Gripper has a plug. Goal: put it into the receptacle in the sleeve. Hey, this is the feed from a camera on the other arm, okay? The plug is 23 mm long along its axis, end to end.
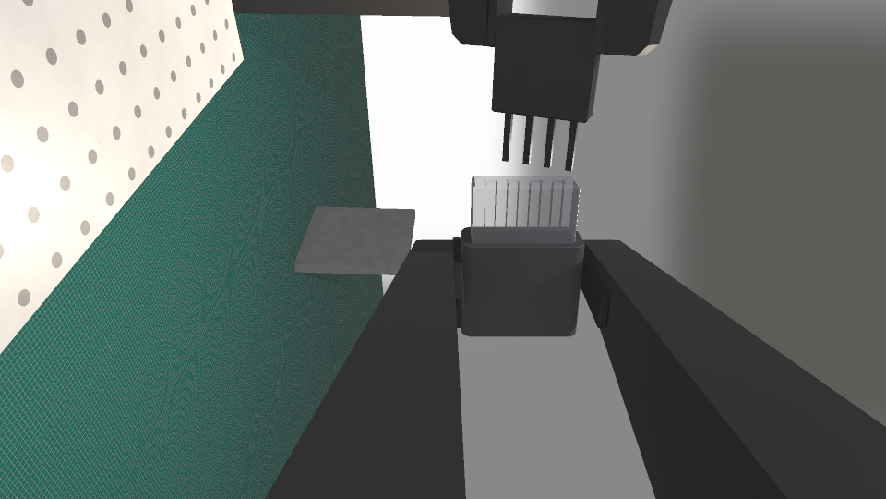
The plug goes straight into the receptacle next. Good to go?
Not yet. Tilt the plug's tail end 4.7° farther from the camera, pivoting on its tip. Roll it 23.1° counterclockwise, as seen from its tail end. Shift the plug 2 mm left and 6 mm closer to the camera. Then push it straight in.
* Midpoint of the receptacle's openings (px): [524, 180]
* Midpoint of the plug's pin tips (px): [536, 165]
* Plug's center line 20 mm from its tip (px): [548, 36]
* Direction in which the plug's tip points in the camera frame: [-0.01, 0.88, 0.47]
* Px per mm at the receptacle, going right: 6.5
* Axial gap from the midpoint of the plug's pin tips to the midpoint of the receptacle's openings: 1 mm
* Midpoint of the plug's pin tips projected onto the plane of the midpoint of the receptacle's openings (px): [536, 171]
